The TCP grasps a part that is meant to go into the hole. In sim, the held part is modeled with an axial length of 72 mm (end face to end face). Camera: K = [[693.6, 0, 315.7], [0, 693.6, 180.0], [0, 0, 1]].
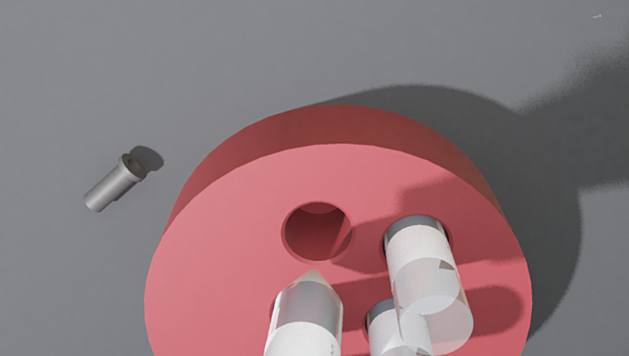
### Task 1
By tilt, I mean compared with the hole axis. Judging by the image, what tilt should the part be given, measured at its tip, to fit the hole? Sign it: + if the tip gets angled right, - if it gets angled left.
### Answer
-4°

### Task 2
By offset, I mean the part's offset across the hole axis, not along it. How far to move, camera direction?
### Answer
9.9 mm toward the camera.

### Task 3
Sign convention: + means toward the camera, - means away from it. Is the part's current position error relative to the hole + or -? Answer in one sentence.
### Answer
The error is -.

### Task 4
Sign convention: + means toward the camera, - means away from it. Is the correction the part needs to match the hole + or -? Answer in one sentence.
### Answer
The correction is +.

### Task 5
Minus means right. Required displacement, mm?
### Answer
-1.4 mm

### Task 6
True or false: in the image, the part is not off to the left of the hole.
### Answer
False

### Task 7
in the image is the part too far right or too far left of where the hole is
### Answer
too far left
